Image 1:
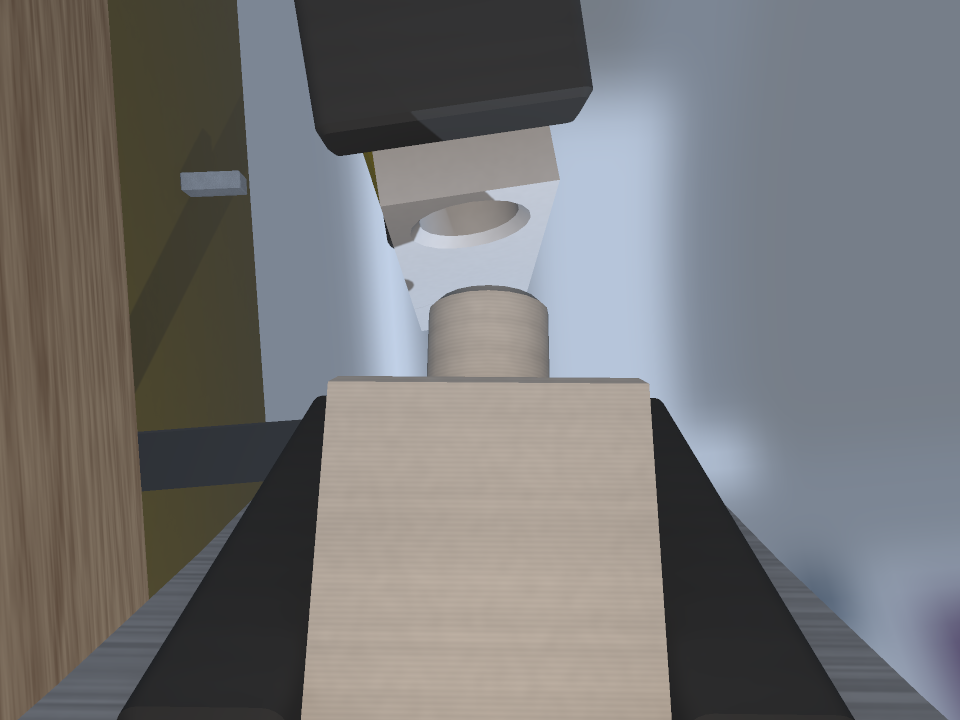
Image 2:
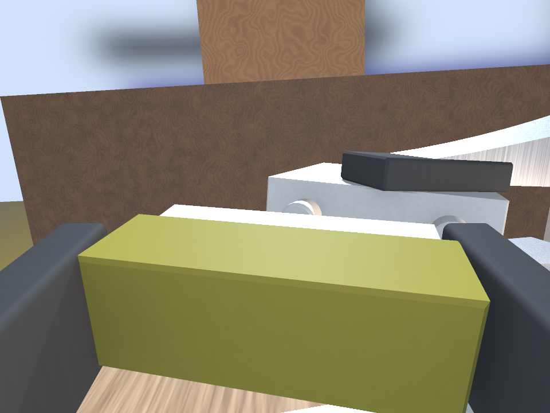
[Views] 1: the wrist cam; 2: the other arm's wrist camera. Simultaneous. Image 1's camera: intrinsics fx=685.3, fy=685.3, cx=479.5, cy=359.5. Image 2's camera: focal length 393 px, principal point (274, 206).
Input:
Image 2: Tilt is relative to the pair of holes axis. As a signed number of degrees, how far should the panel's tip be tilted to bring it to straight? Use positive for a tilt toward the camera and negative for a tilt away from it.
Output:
-9°
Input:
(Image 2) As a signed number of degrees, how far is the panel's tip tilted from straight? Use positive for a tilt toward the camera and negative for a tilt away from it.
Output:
+9°
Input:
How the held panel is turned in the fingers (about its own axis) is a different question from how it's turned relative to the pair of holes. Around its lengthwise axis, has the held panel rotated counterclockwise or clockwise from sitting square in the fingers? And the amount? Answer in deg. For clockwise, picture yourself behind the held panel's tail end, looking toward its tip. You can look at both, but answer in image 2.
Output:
0°
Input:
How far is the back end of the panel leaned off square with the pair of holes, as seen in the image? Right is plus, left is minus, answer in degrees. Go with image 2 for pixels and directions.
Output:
9°
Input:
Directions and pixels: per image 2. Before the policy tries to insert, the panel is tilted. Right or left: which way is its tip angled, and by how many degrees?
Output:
Left, 9 degrees
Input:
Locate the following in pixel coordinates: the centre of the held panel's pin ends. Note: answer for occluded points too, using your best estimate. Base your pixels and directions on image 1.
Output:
(488, 371)
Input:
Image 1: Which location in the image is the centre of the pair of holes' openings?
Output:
(470, 277)
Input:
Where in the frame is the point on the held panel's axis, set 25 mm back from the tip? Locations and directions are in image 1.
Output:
(486, 689)
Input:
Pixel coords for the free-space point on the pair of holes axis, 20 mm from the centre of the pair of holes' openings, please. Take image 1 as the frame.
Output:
(501, 462)
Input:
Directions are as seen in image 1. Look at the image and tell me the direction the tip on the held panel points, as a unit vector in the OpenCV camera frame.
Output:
[0.01, -0.95, 0.30]
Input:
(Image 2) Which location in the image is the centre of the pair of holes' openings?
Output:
(295, 250)
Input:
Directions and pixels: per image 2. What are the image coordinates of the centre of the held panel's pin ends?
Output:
(369, 231)
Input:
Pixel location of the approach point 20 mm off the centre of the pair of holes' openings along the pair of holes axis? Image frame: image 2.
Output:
(309, 210)
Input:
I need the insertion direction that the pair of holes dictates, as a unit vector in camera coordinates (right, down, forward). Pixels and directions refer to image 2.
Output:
[-0.21, 0.34, -0.92]
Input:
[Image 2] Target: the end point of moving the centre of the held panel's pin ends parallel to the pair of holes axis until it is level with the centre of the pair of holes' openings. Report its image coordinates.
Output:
(370, 260)
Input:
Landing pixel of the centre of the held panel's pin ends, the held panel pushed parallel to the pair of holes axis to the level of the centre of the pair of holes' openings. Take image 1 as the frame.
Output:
(465, 236)
